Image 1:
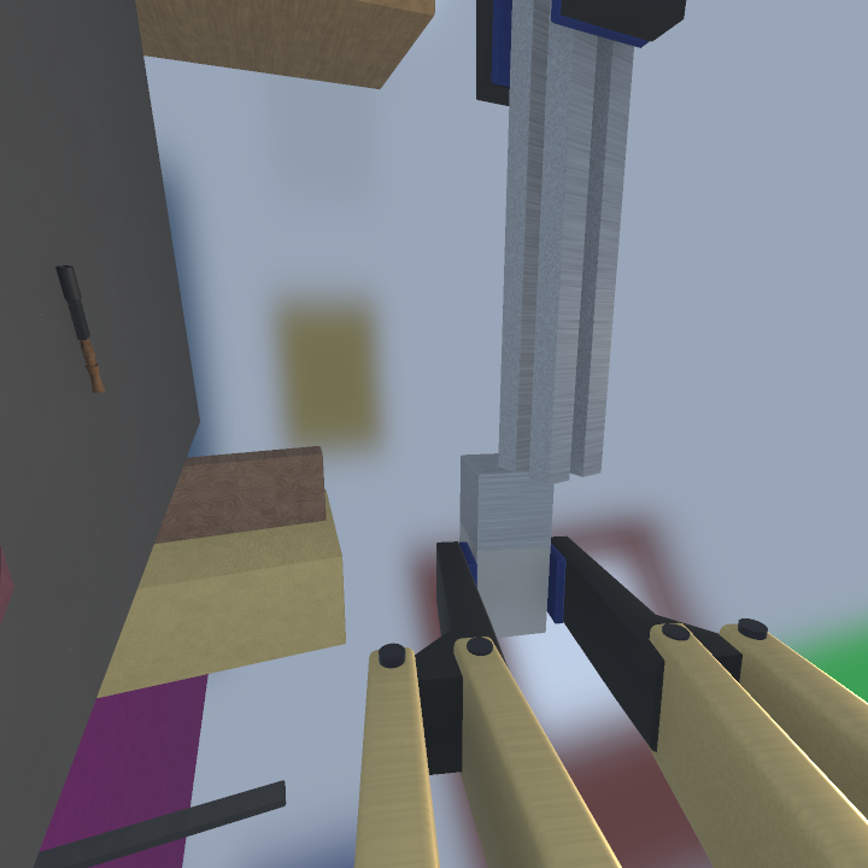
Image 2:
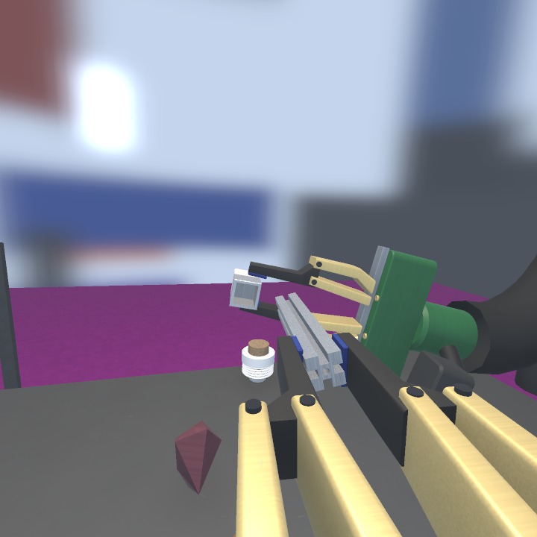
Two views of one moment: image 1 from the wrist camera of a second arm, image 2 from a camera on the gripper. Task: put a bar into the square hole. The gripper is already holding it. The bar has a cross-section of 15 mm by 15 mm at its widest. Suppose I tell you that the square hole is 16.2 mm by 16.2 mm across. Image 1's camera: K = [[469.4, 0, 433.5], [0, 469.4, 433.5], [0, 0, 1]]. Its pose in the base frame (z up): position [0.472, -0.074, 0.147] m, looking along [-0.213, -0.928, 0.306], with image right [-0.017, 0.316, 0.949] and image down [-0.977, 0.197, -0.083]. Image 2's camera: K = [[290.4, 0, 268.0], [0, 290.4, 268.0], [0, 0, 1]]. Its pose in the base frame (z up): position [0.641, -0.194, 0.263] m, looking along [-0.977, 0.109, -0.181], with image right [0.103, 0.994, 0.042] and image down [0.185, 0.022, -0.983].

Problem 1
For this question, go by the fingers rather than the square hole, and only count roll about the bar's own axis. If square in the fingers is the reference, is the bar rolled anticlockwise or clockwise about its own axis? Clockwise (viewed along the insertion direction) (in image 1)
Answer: Anticlockwise
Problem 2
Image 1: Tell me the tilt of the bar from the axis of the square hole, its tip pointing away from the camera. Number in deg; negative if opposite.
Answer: 0
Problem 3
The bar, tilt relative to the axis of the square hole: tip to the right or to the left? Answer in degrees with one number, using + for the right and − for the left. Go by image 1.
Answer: 0
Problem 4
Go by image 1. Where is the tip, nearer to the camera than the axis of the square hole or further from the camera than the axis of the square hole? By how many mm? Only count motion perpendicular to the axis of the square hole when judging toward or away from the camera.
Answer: 28.4 mm nearer
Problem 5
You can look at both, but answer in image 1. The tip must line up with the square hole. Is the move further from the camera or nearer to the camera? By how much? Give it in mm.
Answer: 28.4 mm further
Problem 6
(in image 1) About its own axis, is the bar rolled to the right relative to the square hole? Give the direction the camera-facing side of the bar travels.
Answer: Yes
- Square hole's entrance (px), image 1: [504, 462]
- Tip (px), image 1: [548, 469]
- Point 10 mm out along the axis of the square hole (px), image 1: [506, 426]
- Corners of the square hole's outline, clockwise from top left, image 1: [469, 456], [522, 453], [544, 468], [484, 471]
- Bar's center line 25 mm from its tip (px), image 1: [554, 349]
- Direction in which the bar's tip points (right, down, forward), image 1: [0.00, 0.98, 0.21]
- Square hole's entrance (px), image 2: [245, 294]
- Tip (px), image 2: [287, 304]
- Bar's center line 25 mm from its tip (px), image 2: [293, 315]
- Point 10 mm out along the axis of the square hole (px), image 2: [246, 298]
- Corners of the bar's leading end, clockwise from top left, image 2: [274, 297], [295, 292], [298, 312], [278, 316]
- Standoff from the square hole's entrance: 6.6 mm
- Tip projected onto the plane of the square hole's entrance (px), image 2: [285, 302]
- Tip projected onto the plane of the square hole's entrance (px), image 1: [546, 499]
